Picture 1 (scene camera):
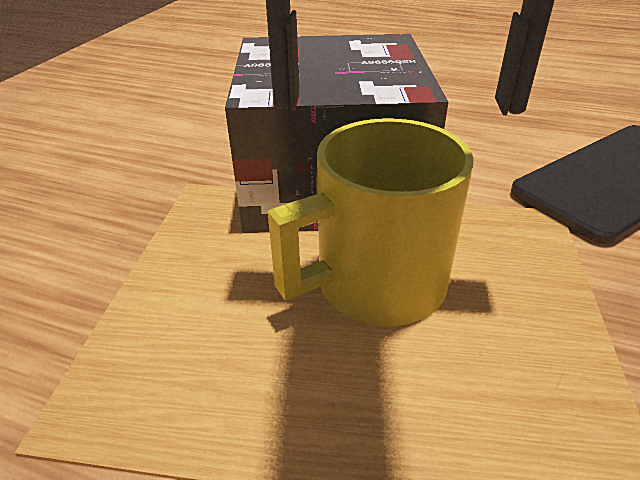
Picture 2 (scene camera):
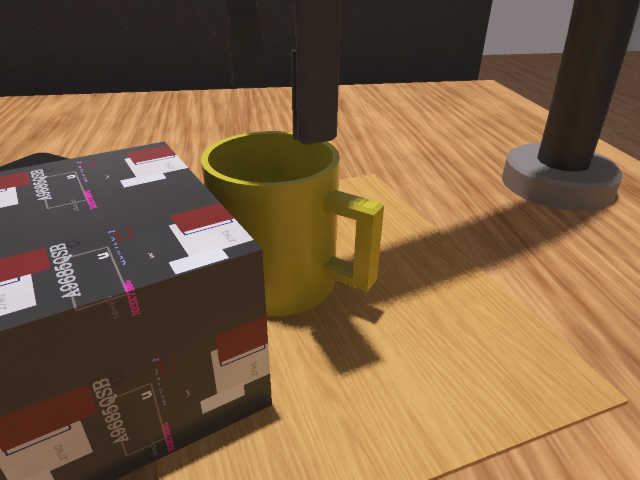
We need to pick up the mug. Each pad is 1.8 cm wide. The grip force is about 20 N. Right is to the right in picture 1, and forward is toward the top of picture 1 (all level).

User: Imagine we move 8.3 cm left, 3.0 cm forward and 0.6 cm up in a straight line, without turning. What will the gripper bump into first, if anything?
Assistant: Nothing
